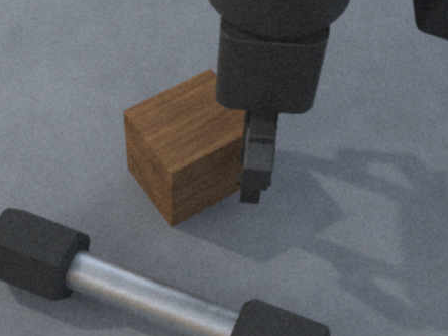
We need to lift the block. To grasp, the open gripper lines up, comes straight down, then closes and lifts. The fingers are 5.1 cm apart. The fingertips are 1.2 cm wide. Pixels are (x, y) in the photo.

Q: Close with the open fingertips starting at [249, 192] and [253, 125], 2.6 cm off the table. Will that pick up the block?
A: No.
